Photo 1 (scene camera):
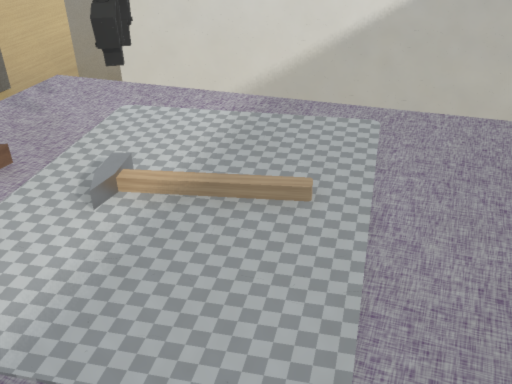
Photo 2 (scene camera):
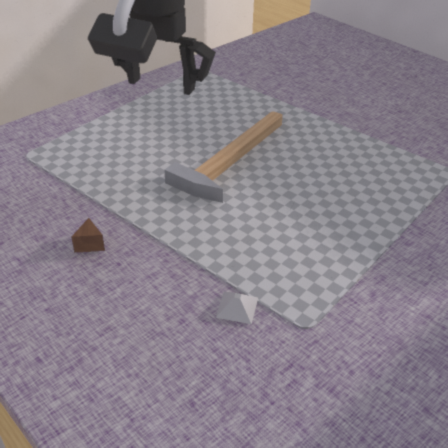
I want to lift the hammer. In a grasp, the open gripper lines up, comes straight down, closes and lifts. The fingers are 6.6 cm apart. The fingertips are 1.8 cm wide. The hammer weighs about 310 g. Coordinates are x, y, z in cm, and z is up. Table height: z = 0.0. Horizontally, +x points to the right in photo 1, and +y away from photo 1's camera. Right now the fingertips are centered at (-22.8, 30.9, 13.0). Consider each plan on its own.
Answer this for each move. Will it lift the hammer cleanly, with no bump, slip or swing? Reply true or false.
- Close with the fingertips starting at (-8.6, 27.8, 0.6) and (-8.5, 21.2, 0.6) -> false
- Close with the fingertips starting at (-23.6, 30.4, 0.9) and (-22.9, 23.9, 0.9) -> true
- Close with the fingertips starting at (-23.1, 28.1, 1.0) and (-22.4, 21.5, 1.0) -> false
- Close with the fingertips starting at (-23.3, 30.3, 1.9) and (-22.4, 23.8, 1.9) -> false
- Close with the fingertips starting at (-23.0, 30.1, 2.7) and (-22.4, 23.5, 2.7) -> false
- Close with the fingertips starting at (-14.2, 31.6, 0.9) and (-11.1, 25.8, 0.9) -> false
